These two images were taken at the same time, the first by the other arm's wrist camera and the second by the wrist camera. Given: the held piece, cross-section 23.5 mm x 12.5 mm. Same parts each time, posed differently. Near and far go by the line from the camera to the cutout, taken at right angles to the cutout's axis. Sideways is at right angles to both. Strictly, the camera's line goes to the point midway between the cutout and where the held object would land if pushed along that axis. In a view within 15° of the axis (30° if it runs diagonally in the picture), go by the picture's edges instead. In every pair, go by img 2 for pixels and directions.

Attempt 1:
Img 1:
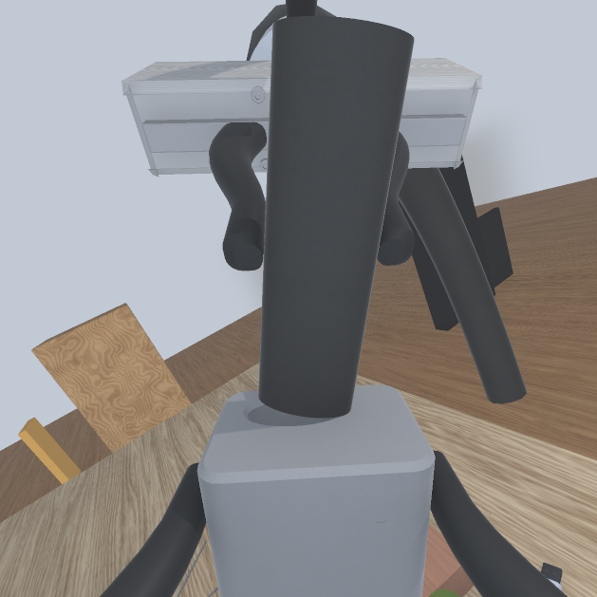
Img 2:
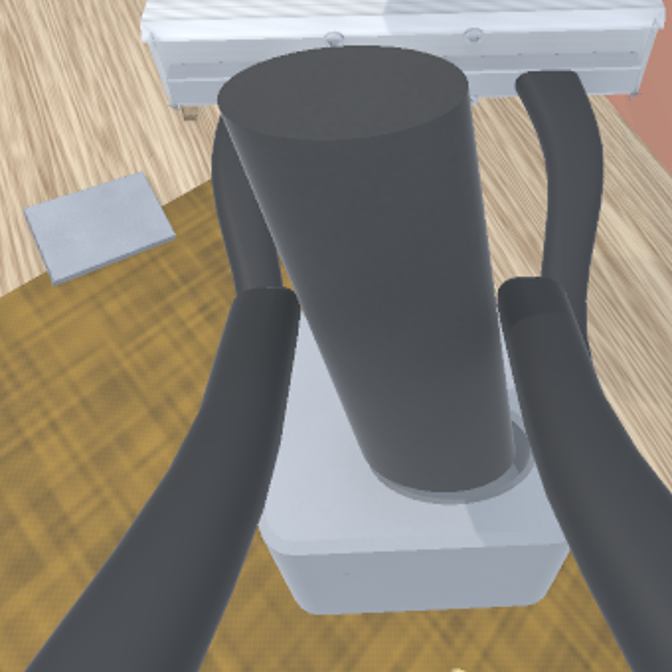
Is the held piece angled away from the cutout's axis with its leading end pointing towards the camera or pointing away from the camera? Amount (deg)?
towards, 4 degrees

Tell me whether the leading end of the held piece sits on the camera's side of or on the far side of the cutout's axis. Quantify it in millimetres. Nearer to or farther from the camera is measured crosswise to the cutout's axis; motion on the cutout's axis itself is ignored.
camera's side, 0.6 mm

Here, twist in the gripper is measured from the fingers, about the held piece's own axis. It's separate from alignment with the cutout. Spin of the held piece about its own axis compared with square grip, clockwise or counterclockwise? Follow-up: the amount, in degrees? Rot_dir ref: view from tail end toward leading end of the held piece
clockwise, 10 degrees

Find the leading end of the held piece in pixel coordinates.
(436, 445)

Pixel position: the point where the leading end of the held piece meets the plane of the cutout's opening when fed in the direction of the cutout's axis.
(436, 450)

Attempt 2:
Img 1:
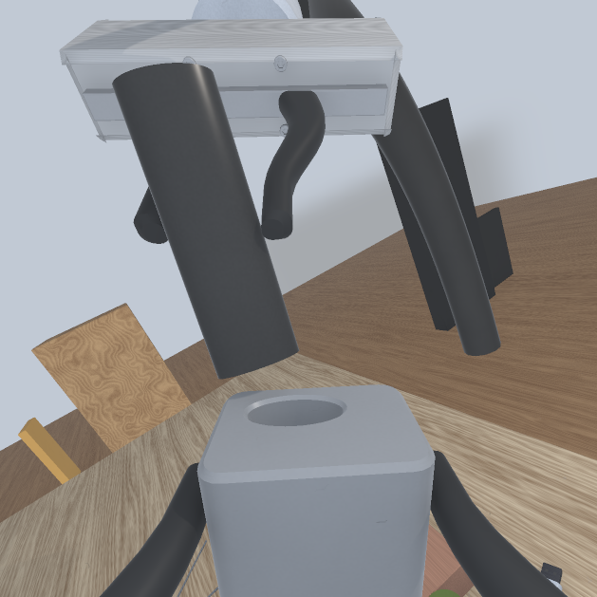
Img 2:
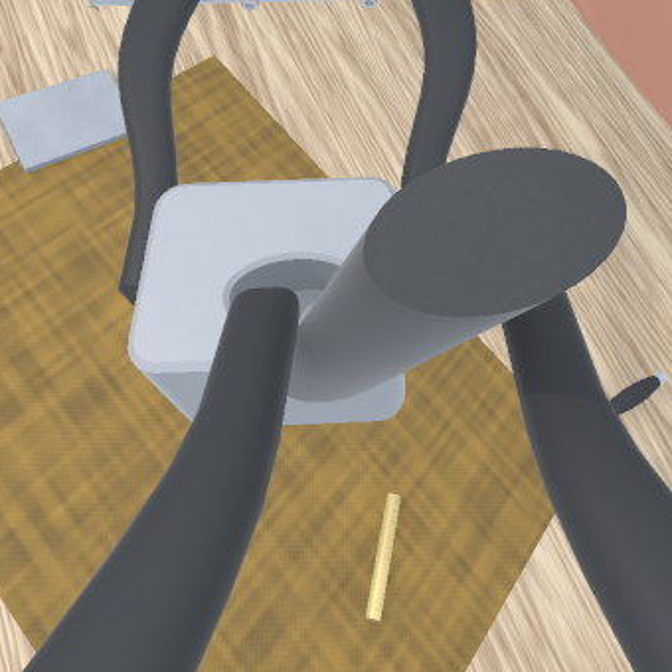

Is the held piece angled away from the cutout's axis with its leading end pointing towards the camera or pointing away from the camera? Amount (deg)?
away, 13 degrees

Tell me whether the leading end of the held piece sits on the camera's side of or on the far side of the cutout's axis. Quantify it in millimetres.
camera's side, 15.5 mm

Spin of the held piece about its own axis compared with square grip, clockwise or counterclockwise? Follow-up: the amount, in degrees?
counterclockwise, 17 degrees

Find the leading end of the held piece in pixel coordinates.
(344, 354)

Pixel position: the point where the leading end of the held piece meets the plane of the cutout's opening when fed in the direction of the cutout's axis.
(347, 367)
